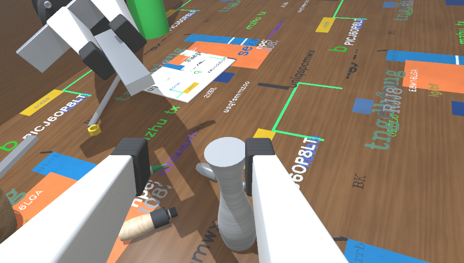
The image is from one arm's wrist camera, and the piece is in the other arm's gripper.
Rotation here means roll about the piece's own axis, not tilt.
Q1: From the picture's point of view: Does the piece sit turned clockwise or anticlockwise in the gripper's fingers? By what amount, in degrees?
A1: Clockwise, 18°
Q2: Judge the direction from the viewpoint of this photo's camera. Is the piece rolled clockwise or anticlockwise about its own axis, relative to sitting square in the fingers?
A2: Clockwise
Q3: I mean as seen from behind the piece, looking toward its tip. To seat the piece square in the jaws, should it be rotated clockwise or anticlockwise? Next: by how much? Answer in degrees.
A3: Clockwise, 18°
